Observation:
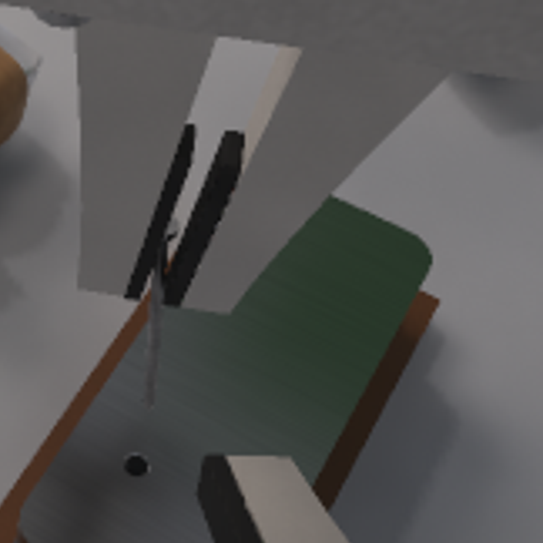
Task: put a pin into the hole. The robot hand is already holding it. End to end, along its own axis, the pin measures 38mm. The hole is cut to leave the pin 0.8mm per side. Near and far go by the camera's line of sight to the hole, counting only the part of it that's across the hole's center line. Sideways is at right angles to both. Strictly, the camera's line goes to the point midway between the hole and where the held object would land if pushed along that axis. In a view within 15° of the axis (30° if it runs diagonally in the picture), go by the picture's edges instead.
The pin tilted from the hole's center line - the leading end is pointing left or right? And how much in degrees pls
11° right
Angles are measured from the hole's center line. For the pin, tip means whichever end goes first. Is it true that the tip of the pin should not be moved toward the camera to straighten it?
Yes
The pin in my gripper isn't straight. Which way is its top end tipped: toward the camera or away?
Away from the camera.
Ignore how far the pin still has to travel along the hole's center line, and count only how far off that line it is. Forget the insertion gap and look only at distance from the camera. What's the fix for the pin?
Move it toward the camera.
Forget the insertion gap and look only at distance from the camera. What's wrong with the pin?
Too far from the camera.
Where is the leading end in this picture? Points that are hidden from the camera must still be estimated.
(148, 411)
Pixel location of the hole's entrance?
(136, 464)
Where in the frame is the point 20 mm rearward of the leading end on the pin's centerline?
(155, 321)
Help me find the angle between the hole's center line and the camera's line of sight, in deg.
29
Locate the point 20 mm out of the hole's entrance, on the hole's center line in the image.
(165, 399)
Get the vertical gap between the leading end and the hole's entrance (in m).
0.0025
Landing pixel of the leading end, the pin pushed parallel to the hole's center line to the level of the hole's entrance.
(145, 419)
